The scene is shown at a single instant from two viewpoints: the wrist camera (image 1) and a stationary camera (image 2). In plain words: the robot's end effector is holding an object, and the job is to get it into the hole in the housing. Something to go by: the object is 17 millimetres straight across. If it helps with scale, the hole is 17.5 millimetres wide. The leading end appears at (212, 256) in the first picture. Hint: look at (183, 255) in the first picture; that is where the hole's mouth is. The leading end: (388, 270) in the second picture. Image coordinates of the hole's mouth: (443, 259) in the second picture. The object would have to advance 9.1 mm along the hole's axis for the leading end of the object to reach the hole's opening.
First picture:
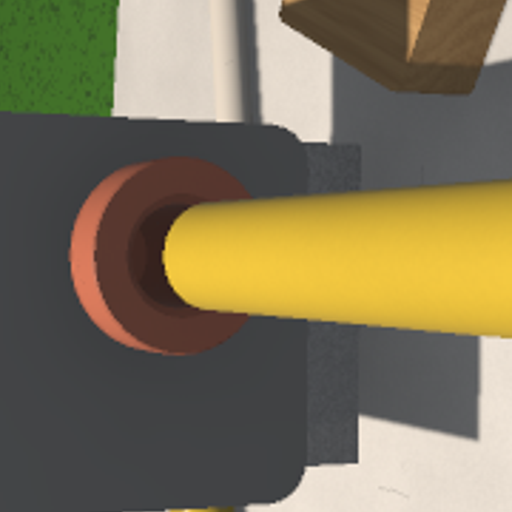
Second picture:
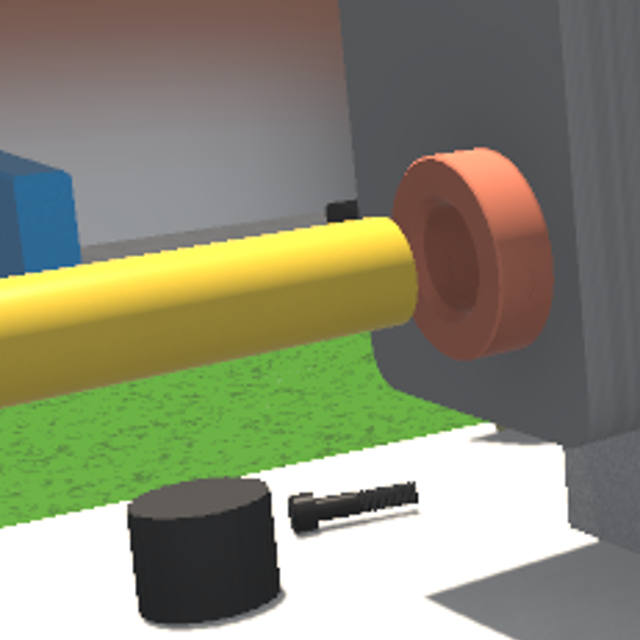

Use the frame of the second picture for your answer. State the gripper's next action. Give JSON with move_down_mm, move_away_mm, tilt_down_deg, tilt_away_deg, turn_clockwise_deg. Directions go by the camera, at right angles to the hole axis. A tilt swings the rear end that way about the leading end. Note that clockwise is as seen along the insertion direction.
{"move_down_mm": -0.2, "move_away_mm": 0.0, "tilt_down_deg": 0, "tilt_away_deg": 0, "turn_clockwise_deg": 0}
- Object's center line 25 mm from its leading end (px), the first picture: (305, 256)
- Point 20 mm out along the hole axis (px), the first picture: (248, 256)
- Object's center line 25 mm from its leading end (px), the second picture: (223, 302)
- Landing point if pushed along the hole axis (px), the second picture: (443, 260)
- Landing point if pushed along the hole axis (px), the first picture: (184, 255)
